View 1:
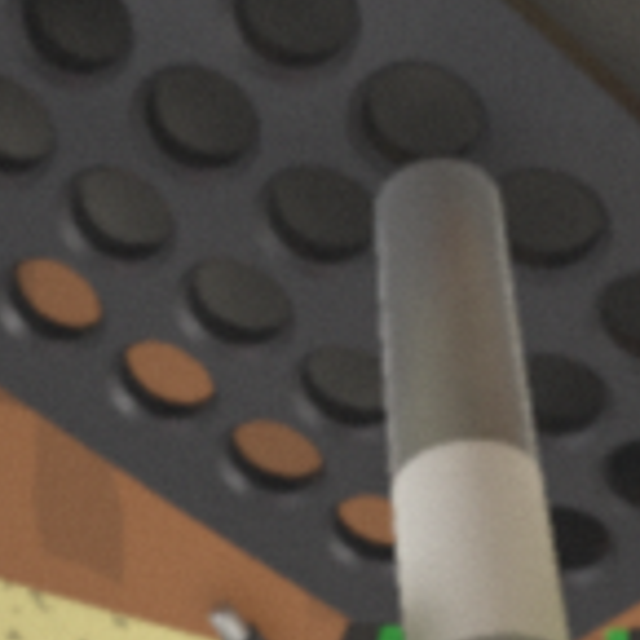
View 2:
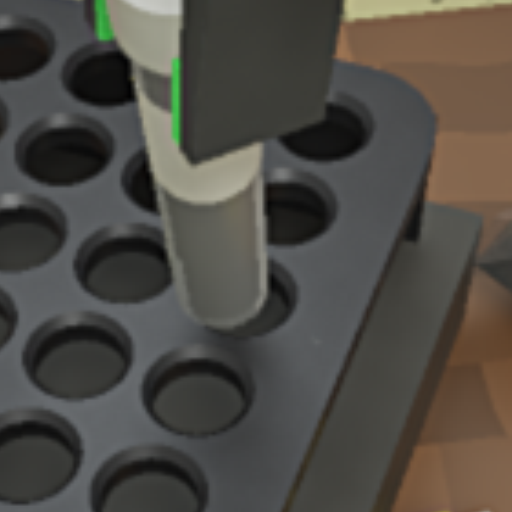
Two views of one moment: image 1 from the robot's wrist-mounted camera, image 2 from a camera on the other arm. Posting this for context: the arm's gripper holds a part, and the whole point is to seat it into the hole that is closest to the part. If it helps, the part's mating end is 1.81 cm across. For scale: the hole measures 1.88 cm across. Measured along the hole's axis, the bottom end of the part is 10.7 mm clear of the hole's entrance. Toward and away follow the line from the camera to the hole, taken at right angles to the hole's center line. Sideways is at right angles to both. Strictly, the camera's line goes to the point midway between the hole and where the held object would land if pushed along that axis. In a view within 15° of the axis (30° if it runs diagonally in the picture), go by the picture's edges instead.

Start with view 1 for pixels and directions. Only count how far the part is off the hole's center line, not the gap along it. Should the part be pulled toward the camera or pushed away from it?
pulled

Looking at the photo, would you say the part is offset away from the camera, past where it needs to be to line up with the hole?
Yes

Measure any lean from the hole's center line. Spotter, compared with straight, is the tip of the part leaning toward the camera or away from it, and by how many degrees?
Toward the camera, 2.5°

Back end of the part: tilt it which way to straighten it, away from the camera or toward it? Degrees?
Toward the camera, 2.5°

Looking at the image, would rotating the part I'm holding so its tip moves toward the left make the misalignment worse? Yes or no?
Yes

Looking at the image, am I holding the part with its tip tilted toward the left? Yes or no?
Yes
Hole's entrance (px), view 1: [417, 126]
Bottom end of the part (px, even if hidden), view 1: [437, 202]
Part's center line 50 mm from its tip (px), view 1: [464, 469]
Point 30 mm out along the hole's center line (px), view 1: [371, 238]
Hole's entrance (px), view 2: [243, 294]
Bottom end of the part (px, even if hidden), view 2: [221, 287]
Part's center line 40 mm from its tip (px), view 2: [210, 190]
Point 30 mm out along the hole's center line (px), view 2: [242, 191]
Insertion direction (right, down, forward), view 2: [0.04, 0.53, 0.85]
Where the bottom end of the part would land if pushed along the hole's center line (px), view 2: [222, 321]
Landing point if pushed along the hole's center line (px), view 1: [451, 165]
